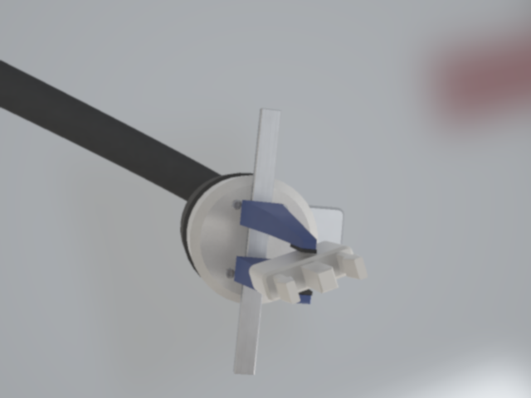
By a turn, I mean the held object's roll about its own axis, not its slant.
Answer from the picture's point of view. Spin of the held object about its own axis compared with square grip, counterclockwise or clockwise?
Counterclockwise
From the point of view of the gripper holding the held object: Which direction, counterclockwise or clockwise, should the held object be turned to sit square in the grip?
Counterclockwise
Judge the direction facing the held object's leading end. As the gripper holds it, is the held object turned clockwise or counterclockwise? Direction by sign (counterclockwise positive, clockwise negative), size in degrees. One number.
23
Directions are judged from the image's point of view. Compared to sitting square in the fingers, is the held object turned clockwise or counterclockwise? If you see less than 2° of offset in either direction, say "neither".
Counterclockwise
